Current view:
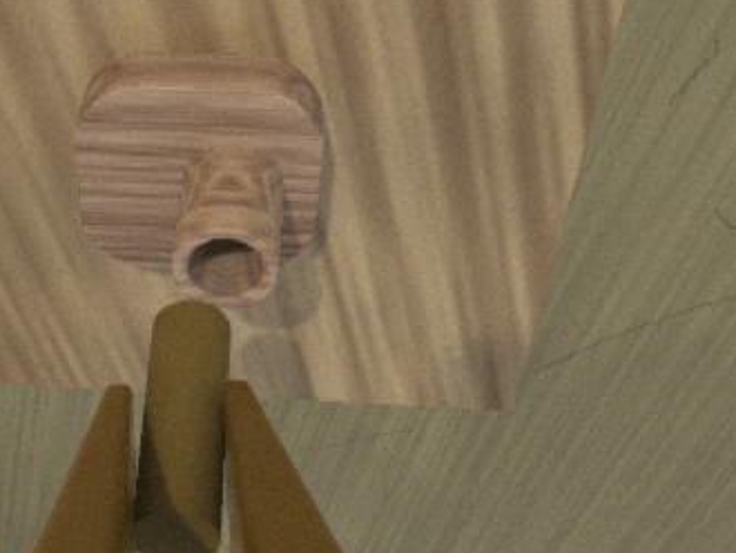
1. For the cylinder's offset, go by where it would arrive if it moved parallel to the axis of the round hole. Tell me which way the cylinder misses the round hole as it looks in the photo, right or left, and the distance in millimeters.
Left, 3.8 millimeters

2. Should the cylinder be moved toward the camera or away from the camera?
away from the camera

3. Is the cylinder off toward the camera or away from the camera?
toward the camera
